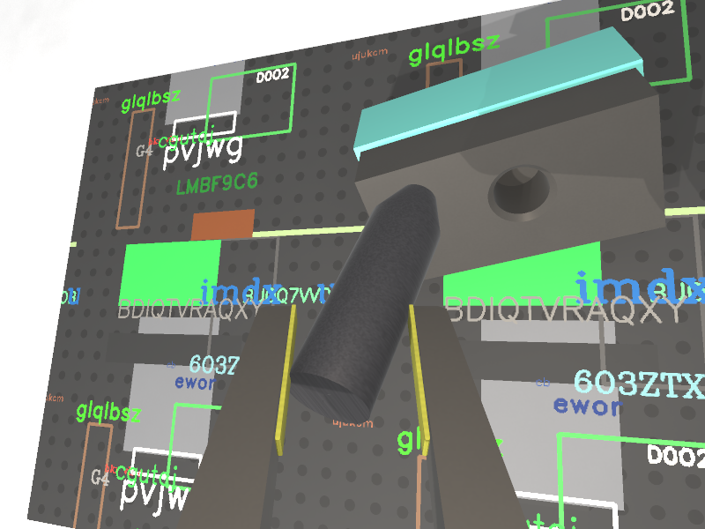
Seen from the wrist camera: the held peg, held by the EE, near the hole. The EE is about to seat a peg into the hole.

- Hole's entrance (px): (522, 194)
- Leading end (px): (417, 199)
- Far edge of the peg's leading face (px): (421, 213)
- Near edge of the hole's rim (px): (520, 170)
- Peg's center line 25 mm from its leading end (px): (384, 272)
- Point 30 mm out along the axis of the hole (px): (536, 249)
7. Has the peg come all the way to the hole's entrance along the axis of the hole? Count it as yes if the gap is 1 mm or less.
No
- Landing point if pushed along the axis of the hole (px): (419, 129)
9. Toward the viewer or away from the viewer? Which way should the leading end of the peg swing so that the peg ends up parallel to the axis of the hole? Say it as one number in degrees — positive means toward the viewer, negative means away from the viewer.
-7
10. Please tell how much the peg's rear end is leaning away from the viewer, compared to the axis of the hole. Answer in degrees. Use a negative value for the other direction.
+7
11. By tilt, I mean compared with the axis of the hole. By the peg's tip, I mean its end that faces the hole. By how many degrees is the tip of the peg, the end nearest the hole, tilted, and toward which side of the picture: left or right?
18° to the right
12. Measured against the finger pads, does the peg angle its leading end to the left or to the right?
Right
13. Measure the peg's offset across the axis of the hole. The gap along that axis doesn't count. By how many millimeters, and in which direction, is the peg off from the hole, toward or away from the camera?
29 mm toward the camera
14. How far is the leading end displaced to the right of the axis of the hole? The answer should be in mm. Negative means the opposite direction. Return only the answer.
-29
